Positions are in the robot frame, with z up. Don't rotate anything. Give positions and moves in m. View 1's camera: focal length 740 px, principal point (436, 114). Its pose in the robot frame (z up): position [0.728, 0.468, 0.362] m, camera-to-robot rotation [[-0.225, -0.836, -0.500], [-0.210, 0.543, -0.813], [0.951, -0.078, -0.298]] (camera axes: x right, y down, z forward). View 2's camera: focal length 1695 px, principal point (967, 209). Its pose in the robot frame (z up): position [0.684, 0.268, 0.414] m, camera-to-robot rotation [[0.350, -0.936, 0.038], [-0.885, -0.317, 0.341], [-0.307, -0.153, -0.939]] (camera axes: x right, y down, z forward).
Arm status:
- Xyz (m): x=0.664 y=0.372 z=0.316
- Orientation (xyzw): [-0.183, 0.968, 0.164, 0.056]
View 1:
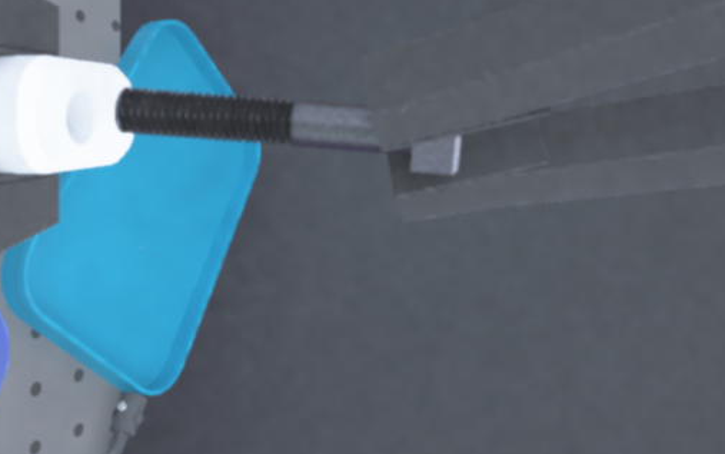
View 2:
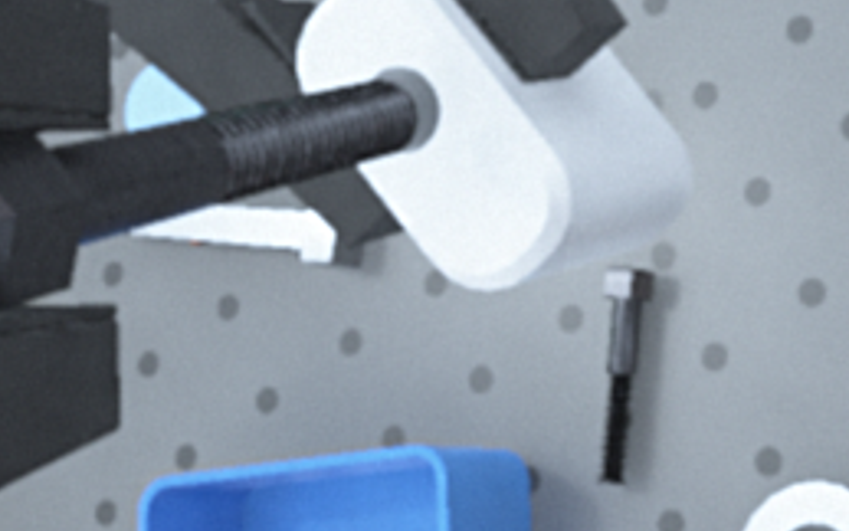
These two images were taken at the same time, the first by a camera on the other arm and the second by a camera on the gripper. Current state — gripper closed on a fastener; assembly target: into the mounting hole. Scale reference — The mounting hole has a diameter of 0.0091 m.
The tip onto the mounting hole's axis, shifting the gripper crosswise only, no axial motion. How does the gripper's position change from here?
x=0.000 y=0.002 z=0.000

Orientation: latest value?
[-0.183, 0.968, 0.164, 0.056]

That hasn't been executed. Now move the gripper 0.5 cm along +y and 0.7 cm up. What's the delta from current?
x=0.000 y=0.005 z=0.007
